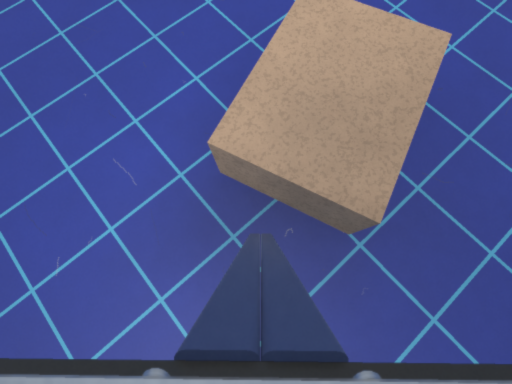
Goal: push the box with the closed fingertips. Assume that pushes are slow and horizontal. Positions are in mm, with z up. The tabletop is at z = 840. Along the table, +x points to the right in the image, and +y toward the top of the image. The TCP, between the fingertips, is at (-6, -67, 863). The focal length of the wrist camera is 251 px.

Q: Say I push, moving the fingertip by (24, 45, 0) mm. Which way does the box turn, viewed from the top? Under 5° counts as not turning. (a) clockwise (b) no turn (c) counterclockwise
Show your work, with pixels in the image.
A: The push goes from (260, 239) to (308, 147).
In the image, it goes mostly up.
The center of mass is at (327, 108). Projected to the push's height, it's at (329, 103).
The push's line passes through the center of mass.
Pushing up, through the center of mass, slides it with almost no turn.
Answer: b

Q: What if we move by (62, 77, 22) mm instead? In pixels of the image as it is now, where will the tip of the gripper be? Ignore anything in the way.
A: (400, 59)
